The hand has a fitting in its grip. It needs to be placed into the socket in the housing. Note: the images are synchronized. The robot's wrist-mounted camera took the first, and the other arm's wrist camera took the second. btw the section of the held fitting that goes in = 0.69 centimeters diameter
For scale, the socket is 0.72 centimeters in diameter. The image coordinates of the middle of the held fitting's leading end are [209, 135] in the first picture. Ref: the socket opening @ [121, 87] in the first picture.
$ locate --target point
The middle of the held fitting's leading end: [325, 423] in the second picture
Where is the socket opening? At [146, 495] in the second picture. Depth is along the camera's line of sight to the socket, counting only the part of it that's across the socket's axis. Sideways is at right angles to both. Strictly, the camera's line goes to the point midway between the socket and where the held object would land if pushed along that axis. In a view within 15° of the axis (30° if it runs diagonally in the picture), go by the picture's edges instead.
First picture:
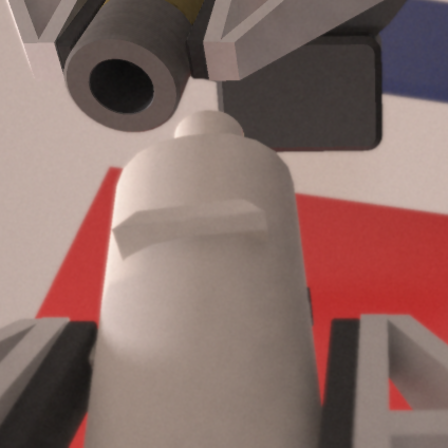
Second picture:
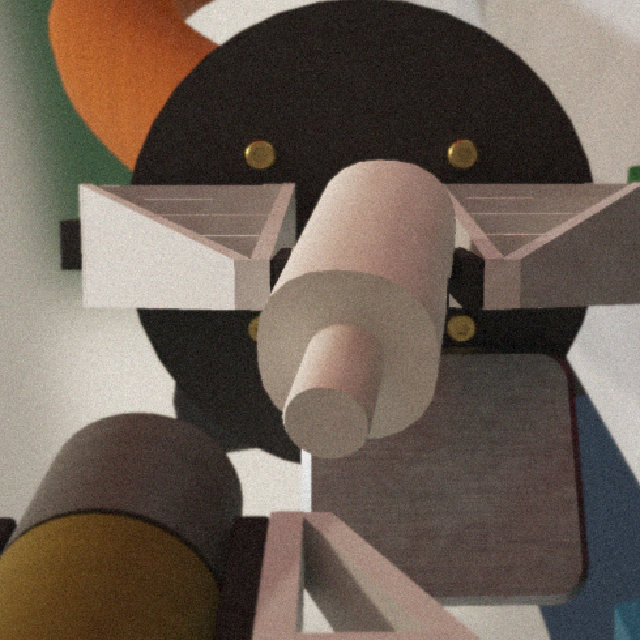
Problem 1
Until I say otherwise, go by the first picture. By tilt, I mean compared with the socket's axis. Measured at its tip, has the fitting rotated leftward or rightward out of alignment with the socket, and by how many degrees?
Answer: Leftward, 11°
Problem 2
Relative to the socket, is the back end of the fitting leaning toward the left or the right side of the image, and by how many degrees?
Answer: Toward the right side, 11 degrees
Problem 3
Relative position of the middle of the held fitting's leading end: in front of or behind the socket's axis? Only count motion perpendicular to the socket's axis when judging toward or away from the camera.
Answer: In front
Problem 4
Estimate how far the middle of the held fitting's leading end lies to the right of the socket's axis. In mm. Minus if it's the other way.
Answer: 10
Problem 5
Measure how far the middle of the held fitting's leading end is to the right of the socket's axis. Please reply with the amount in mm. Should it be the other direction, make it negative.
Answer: 10
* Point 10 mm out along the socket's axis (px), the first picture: [95, 137]
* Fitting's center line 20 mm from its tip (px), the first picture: [210, 286]
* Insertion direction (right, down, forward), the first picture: [-0.01, -0.59, 0.80]
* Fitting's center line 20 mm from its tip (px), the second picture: [362, 306]
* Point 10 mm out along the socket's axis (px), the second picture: [171, 422]
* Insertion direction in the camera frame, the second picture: [0.00, 0.35, -0.94]
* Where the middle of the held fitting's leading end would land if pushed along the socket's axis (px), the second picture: [323, 498]
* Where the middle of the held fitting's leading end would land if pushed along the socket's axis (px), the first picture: [225, 84]
